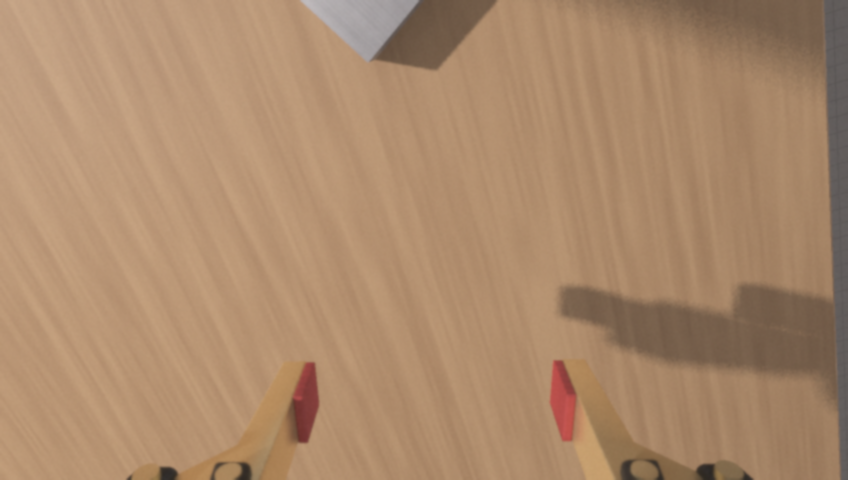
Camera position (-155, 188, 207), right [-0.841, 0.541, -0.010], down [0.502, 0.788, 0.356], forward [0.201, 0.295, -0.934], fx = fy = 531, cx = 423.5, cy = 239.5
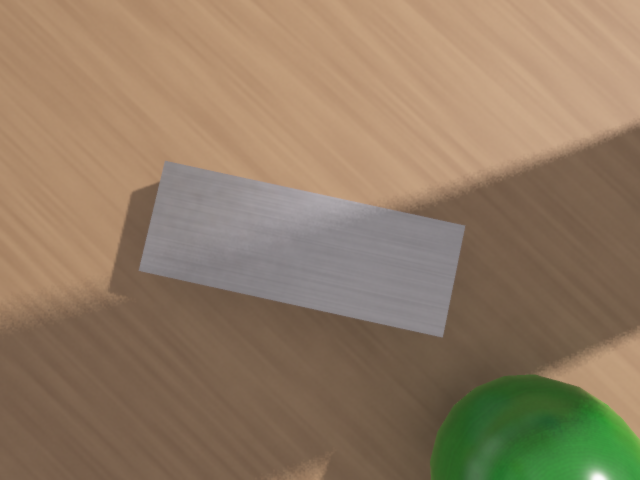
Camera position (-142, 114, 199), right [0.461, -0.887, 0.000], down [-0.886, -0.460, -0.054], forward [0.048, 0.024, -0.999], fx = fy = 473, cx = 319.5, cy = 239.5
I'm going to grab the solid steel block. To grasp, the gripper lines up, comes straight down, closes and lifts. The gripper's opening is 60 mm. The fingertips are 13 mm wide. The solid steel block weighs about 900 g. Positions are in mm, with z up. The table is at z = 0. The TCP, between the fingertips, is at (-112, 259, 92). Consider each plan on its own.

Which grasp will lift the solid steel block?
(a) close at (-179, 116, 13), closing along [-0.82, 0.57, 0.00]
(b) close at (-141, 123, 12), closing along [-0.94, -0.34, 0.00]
(b)

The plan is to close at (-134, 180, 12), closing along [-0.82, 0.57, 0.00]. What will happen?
It slips out as the fingers close.

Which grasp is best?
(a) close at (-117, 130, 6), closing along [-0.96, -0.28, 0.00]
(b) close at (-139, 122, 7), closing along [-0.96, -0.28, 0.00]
(b)

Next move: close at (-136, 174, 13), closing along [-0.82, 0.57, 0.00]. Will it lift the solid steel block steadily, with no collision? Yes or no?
No

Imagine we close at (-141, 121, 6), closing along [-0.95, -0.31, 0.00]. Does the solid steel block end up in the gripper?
Yes

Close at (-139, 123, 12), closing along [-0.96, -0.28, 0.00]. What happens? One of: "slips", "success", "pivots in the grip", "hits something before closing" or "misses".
success
